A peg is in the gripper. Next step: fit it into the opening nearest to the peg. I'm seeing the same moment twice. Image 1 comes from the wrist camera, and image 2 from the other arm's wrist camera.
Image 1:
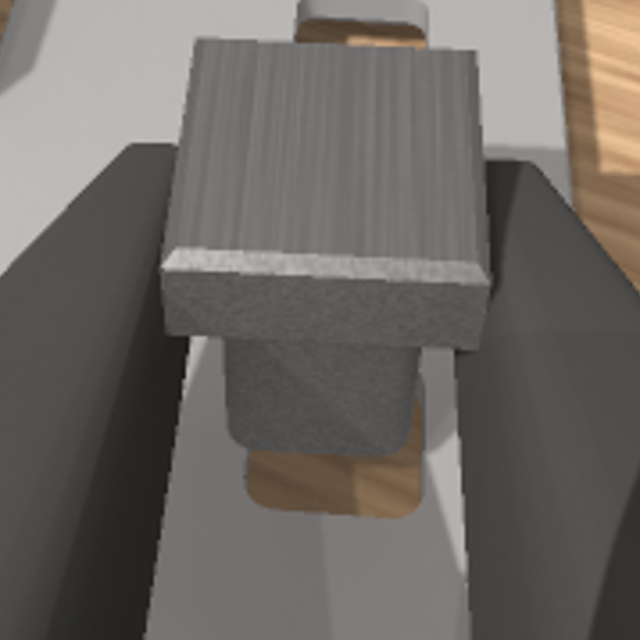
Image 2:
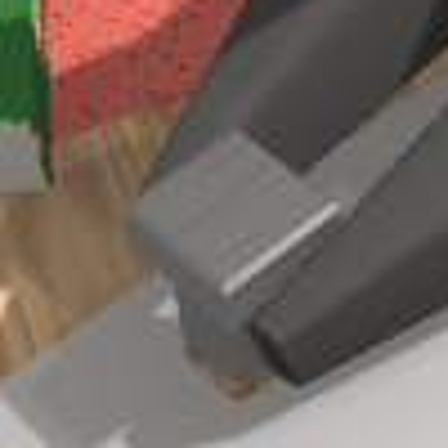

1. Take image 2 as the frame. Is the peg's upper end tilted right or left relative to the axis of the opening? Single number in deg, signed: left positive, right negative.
0
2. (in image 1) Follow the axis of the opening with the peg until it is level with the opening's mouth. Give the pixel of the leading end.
(318, 418)
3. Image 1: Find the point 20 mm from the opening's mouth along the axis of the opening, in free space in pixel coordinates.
(345, 305)
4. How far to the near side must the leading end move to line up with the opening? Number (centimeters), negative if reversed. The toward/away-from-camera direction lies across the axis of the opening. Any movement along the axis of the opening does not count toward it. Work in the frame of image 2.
-0.21
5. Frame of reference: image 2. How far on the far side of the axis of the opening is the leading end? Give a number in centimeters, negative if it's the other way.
-0.21
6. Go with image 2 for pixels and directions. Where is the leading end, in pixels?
(242, 332)
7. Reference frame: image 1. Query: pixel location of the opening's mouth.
(337, 431)
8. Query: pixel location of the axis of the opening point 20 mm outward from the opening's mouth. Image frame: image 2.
(236, 274)
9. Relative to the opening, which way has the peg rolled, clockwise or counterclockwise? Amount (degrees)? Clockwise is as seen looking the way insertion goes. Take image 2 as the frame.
1° counterclockwise
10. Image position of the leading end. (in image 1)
(320, 371)
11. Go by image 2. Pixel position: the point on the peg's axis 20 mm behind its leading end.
(234, 251)
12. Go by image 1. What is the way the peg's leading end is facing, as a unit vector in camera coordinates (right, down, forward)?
[-0.02, 0.70, 0.71]
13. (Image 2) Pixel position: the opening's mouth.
(242, 350)
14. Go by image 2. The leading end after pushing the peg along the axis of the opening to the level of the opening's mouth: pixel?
(244, 360)
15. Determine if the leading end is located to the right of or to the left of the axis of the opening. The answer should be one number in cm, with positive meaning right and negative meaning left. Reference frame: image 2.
0.01
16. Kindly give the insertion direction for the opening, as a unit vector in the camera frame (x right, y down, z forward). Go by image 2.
[0.08, 0.51, 0.86]
